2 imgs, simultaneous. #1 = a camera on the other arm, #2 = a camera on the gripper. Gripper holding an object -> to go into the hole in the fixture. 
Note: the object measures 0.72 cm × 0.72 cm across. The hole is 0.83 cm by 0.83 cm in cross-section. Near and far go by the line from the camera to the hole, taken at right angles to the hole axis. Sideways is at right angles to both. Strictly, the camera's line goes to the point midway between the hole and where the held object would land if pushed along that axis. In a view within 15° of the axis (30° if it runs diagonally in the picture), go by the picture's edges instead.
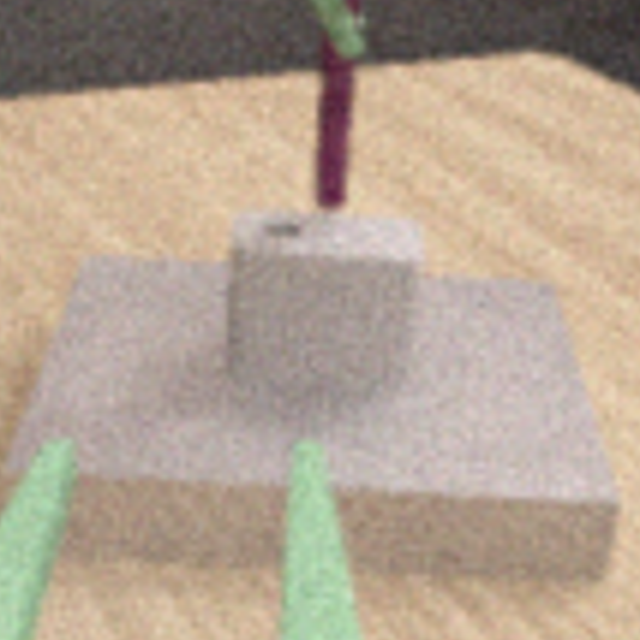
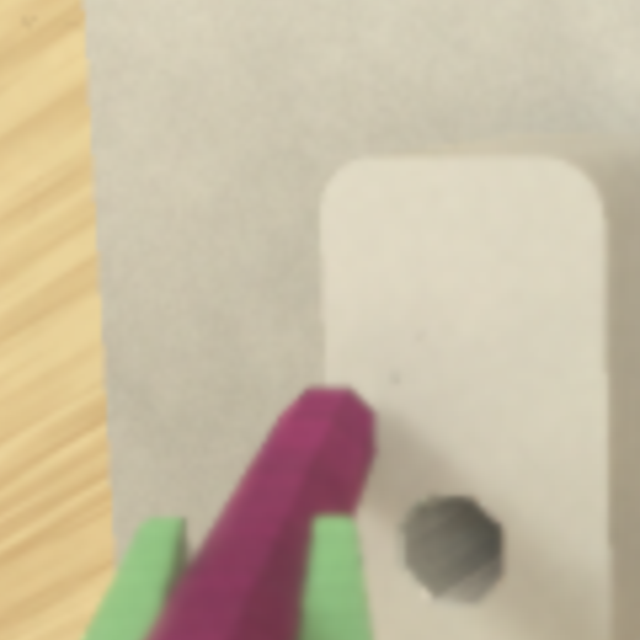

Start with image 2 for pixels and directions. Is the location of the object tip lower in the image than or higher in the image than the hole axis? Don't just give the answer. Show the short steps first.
Leading end at [329, 431], hole at [452, 550]
Gap along the axis ≈ 4.0 mm
Pushed straight in, it lands at [352, 421]
Its miss has a component of 160.3 px toward the top of the picture
Scale that way ≈ 12.99 px/mm
Offset = 160.3 / 12.99 = 12.3 mm
Final answer: Higher
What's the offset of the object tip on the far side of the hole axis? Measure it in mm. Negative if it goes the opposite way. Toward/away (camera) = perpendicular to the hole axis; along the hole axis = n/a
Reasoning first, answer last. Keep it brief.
Image 2: leading end at [329, 431], hole at [452, 550]
Image 1: leading end at [329, 200], hole at [283, 229]
Let g be the gap along the axis, d the offset away from image 2's camera, and s the offset downward in image 2
s ≈ -12.3 mm
In image 2 it looks 3.0 mm out along the axis: 0.45 g + 0.89 d + 0.08 s = 3.0
In image 1 it looks 6.8 mm out along the axis: 0.92 g + 0.35 d - 0.19 s = 6.8
Solving: g = 3.9 mm, d = 2.5 mm
Final answer: 2.5
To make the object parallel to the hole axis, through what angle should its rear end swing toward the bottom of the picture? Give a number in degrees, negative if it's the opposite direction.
-10
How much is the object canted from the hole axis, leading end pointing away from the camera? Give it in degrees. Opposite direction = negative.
17
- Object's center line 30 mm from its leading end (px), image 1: [336, 91]
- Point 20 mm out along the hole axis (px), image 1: [287, 141]
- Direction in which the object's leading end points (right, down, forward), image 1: [-0.07, 0.67, 0.74]
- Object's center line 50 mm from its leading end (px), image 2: [237, 628]
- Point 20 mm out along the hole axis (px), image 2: [340, 621]
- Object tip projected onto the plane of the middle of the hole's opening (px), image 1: [328, 217]
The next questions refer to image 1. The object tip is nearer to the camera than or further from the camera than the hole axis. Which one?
Further
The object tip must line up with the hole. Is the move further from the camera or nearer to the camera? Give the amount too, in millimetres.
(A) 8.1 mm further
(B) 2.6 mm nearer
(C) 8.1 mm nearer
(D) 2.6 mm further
C
